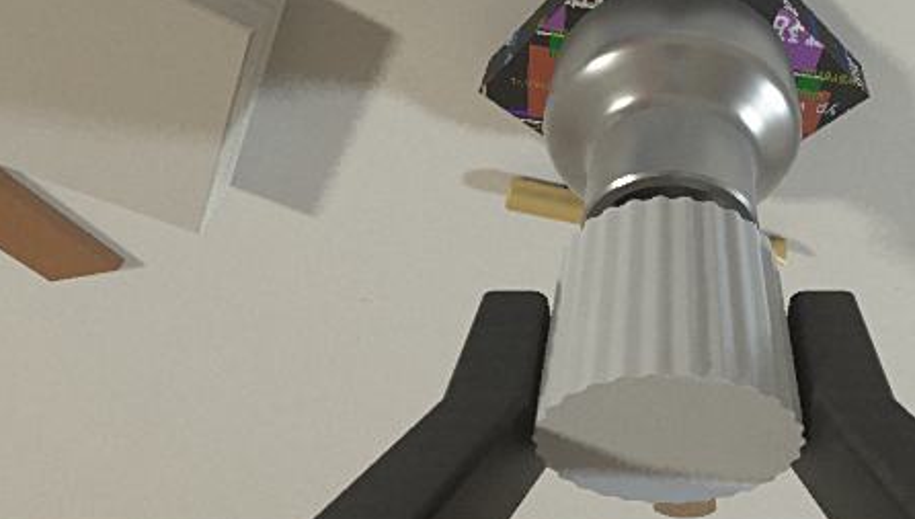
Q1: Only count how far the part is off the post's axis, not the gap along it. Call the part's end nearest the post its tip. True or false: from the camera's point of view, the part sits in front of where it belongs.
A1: False

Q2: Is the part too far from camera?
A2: Yes

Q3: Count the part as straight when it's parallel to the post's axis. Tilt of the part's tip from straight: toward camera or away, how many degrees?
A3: Away, 4°

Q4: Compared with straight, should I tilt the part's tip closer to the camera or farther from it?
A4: Closer to the camera.
